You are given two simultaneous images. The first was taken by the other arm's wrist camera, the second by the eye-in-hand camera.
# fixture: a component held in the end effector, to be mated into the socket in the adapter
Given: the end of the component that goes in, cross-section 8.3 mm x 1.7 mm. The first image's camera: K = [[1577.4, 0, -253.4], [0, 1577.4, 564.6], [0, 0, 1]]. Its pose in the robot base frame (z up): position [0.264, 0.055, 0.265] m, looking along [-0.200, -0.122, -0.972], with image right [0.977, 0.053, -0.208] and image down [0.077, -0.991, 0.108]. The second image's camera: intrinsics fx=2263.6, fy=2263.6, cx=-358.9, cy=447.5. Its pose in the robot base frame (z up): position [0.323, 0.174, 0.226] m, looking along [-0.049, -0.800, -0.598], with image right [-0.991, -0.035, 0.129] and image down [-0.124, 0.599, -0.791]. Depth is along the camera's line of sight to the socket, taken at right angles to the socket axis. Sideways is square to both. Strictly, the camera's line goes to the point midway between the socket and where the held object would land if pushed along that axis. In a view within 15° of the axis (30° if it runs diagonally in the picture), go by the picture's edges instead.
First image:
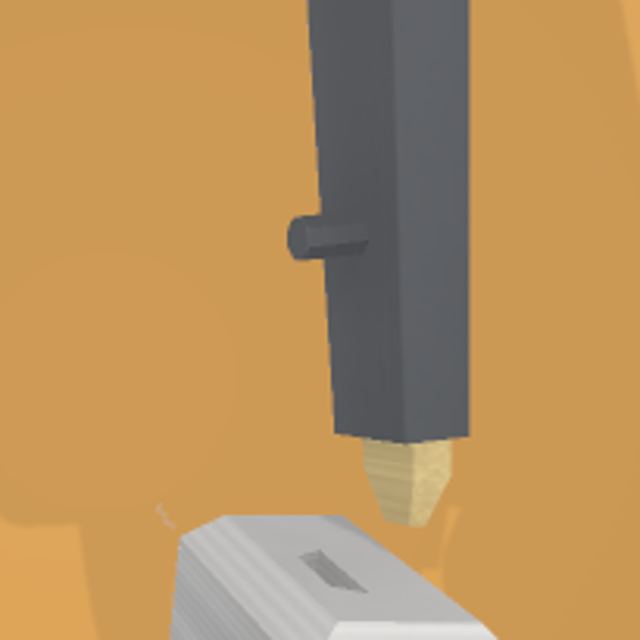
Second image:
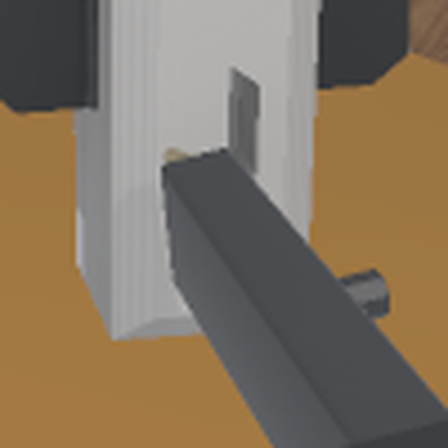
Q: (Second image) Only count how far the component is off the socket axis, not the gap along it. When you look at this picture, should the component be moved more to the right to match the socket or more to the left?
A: right

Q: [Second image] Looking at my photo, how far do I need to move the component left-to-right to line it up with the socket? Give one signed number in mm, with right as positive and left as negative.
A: +4.8 mm

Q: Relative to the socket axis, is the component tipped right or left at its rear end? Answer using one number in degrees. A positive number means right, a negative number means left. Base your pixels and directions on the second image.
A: 7

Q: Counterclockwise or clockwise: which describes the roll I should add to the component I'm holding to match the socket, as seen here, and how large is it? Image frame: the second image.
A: Clockwise, 9°.

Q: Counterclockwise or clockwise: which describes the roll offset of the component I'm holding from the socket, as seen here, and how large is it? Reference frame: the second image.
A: Counterclockwise, 9°.

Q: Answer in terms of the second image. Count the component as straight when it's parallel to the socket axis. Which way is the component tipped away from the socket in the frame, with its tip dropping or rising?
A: rising

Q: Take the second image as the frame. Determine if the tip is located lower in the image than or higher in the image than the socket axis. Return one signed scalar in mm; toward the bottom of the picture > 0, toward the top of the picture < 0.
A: 2.2

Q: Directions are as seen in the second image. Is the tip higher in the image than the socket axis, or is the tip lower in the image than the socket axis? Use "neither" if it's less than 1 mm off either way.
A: lower

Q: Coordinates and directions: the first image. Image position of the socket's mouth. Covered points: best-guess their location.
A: [328, 570]

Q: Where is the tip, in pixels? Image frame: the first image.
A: [402, 522]

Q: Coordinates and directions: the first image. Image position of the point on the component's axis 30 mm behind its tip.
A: [386, 30]

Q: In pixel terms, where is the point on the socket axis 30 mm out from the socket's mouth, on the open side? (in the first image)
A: [394, 69]

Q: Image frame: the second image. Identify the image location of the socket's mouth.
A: [243, 130]

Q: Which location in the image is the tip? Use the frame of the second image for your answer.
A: [172, 177]

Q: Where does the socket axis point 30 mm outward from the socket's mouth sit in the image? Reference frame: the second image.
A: [376, 307]

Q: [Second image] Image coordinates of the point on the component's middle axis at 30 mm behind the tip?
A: [352, 430]

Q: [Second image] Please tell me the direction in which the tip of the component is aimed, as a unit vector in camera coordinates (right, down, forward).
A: [-0.12, -0.54, 0.83]

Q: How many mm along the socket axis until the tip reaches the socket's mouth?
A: 2.7 mm

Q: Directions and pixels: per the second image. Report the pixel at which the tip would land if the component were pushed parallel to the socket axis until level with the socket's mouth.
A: [164, 164]

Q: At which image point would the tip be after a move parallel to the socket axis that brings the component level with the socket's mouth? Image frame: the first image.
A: [396, 562]

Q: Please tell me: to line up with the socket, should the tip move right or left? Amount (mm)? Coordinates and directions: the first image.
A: left, 3.9 mm

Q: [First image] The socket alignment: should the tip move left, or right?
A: left
